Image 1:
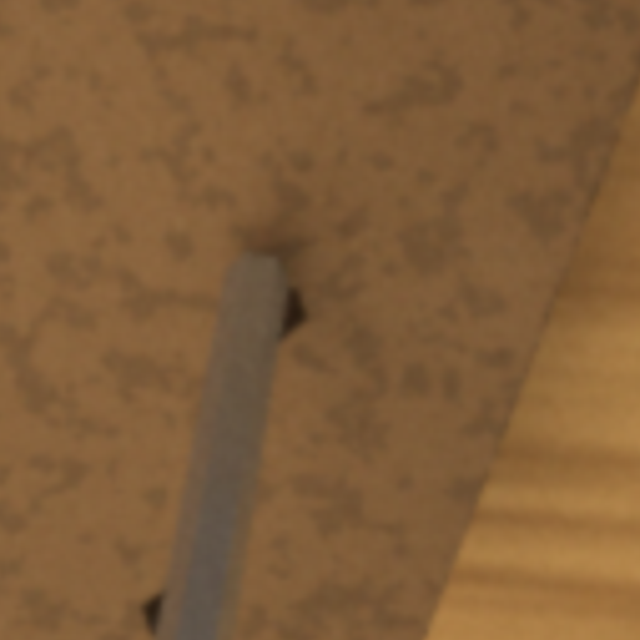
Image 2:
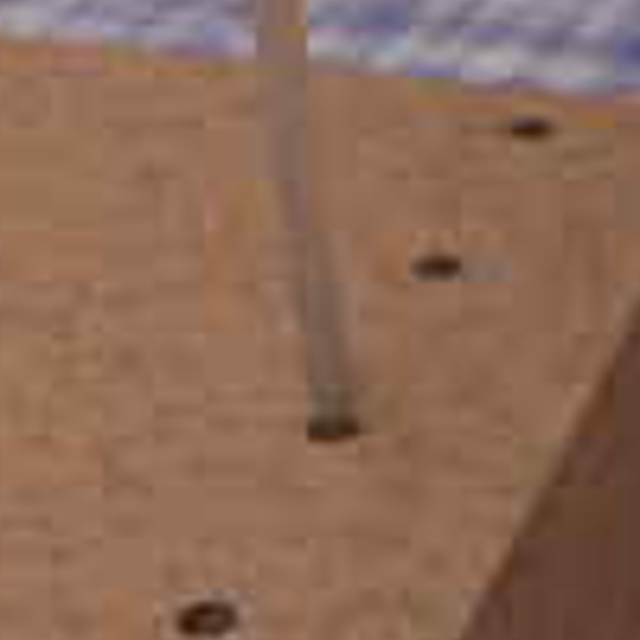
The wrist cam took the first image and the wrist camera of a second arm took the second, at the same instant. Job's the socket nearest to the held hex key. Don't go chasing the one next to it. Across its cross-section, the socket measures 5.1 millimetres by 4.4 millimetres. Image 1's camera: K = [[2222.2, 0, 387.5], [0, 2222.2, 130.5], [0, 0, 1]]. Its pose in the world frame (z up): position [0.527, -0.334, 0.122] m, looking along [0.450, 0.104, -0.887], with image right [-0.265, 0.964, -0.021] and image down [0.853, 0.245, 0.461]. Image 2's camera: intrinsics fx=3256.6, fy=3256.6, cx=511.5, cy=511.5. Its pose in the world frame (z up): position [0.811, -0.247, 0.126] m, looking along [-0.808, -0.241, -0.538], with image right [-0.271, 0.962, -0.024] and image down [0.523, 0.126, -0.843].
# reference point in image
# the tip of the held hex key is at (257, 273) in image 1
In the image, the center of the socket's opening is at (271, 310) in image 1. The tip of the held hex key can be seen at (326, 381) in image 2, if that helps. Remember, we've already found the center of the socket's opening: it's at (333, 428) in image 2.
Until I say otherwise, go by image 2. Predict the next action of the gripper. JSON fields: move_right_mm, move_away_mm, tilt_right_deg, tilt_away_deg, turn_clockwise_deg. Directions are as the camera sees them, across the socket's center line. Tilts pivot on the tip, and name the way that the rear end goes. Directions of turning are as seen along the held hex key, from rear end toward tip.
{"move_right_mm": 0.3, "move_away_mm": -4.0, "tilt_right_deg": 3, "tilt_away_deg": 9, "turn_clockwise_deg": 3}
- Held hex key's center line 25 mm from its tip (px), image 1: (207, 560)
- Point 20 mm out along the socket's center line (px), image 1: (248, 490)
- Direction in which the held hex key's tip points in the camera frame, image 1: [0.07, -0.60, 0.80]
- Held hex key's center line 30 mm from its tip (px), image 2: (282, 63)
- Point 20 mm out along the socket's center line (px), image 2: (319, 198)
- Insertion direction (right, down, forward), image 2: [0.02, 0.84, 0.54]
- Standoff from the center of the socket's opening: 1.8 mm
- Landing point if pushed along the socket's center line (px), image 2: (327, 402)
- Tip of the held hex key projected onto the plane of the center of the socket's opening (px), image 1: (259, 258)

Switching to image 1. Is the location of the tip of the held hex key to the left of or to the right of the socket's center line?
Left

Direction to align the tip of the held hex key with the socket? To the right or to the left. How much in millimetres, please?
Right, 1.2 mm

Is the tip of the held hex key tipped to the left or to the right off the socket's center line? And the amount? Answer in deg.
Right, 1°

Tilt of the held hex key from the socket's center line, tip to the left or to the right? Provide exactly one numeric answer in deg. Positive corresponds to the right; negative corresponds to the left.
1

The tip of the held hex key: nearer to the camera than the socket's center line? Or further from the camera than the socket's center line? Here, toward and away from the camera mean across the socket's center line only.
Nearer

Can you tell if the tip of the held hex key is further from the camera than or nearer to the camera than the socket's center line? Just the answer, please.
Nearer
